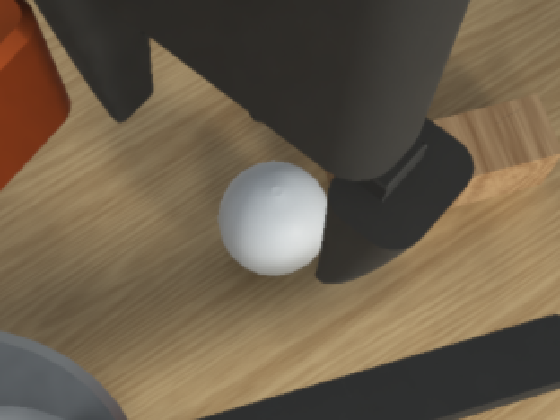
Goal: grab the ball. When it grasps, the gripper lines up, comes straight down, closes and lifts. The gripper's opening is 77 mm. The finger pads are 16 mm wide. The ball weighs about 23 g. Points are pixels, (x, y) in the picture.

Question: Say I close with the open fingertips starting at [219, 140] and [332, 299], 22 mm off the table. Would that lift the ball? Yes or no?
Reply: Yes
